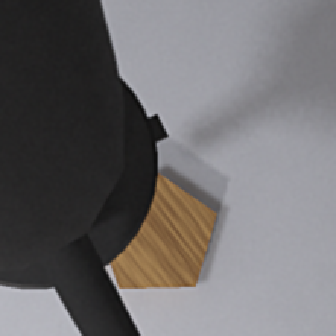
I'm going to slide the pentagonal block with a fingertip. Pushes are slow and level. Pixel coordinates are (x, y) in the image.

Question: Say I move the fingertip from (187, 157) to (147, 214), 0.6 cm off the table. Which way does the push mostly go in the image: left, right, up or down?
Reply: down

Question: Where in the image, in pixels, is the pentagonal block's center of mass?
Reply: (155, 235)

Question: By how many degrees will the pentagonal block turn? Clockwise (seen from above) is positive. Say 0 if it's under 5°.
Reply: -17
